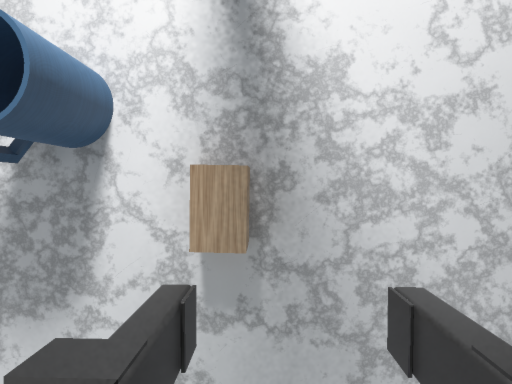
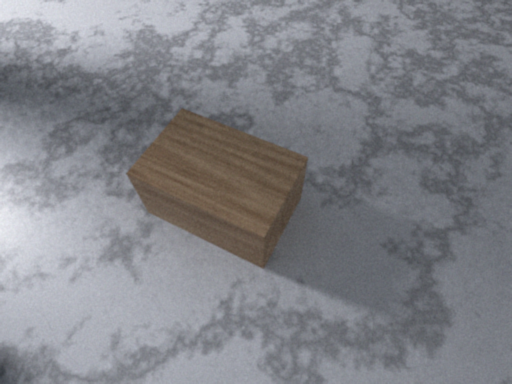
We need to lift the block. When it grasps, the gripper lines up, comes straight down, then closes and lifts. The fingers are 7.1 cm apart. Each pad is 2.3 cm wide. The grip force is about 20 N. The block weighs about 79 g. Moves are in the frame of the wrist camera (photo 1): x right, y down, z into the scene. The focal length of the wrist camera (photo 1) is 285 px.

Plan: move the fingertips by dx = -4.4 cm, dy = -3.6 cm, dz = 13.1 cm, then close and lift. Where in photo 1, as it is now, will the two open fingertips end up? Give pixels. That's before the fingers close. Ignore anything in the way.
[176, 204] and [261, 204]

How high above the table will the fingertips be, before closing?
3.5 cm

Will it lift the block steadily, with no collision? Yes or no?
Yes

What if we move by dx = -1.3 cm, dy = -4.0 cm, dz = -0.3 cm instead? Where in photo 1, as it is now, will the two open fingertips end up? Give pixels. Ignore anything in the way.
[159, 210] and [355, 211]

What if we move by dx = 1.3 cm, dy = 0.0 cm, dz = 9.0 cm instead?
[242, 259] and [345, 260]

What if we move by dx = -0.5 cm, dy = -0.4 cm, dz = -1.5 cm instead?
[170, 322] and [392, 326]

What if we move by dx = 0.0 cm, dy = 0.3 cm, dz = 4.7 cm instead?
[214, 284] and [346, 285]
